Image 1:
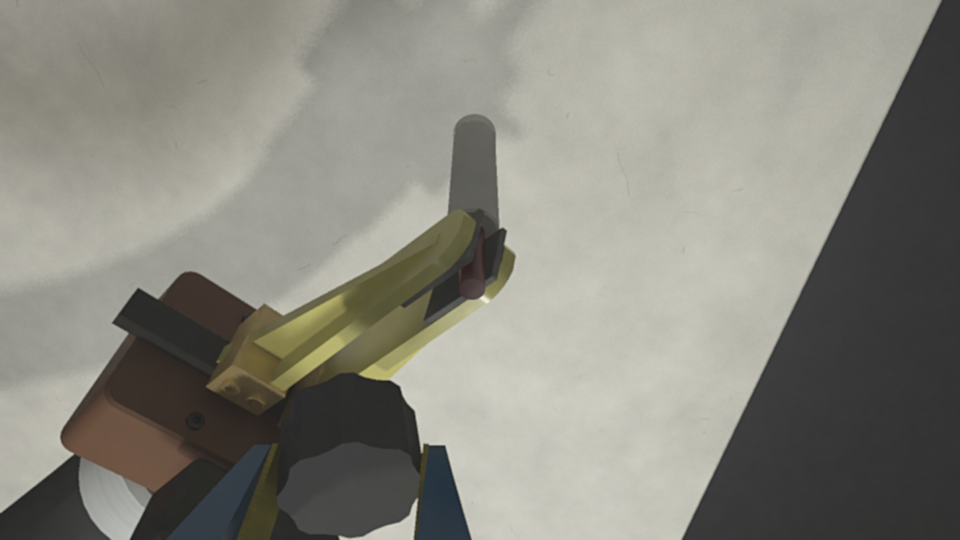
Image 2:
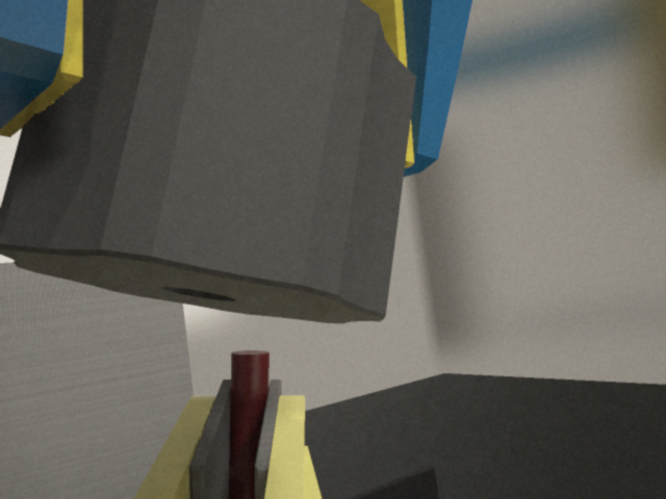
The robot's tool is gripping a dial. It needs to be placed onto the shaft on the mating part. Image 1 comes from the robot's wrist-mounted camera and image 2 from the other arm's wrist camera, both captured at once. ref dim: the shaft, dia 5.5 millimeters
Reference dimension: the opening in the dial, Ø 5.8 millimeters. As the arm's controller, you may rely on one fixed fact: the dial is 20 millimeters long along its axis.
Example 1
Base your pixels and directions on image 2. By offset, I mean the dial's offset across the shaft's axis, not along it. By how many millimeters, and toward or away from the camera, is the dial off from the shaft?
39.9 mm toward the camera.

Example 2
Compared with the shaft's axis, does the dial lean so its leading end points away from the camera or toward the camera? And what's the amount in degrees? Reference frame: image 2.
toward, 6°

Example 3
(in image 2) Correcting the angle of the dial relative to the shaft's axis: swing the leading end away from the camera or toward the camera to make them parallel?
away

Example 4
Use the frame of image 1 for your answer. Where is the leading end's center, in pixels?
(349, 420)

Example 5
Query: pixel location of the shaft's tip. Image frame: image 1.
(472, 289)

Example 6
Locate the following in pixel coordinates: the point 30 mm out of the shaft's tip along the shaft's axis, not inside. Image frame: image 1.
(470, 392)

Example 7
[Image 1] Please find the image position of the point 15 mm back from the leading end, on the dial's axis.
(352, 474)

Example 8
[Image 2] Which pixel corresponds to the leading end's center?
(199, 294)

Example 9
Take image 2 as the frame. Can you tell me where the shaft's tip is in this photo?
(250, 352)

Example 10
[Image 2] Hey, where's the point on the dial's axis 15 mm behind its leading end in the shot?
(233, 117)

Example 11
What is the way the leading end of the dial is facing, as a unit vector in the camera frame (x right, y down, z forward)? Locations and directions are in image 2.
[-0.14, 0.97, -0.20]

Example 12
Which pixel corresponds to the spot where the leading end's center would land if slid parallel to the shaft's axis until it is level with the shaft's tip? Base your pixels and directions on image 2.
(196, 410)

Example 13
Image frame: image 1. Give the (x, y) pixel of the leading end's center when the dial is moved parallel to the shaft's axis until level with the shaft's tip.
(355, 391)

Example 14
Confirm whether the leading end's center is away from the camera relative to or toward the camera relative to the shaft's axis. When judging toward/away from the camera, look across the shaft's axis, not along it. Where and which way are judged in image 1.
away

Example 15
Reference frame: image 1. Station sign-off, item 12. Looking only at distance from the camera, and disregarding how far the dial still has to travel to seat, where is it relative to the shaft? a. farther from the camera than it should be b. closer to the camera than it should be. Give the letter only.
a
